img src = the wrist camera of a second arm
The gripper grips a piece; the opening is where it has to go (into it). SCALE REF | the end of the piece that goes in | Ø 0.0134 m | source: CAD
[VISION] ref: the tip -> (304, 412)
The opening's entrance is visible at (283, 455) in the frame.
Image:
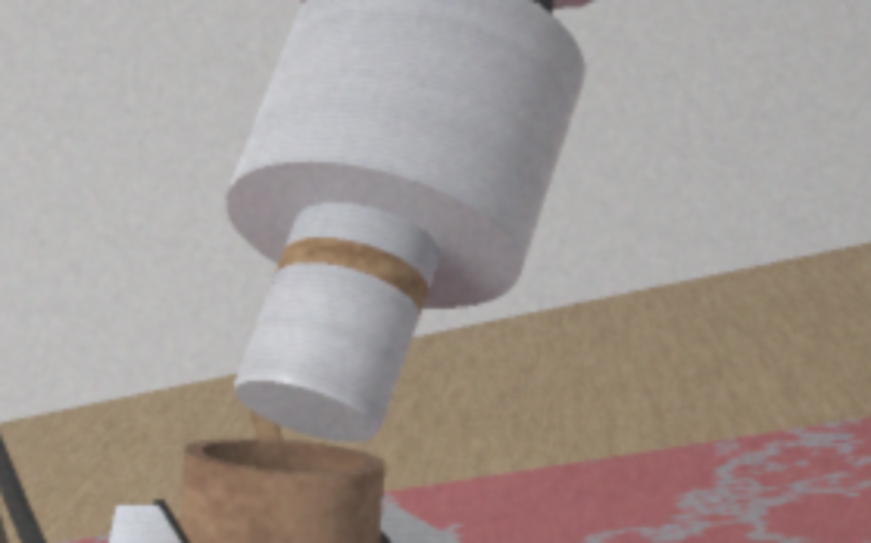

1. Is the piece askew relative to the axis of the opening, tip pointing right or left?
Left

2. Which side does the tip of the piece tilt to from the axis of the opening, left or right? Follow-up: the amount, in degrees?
14° left

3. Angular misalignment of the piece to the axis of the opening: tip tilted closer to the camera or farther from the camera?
Closer

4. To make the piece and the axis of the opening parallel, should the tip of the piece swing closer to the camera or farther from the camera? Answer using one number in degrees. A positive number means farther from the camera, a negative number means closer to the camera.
28

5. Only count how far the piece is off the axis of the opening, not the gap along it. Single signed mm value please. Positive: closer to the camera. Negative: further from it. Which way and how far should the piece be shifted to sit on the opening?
-6

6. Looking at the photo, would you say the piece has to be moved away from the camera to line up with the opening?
Yes

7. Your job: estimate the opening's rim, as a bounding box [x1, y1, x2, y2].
[201, 440, 367, 471]

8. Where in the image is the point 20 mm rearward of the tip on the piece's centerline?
(371, 224)

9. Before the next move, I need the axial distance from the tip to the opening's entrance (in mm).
5

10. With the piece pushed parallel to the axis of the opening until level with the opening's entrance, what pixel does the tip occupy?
(300, 467)
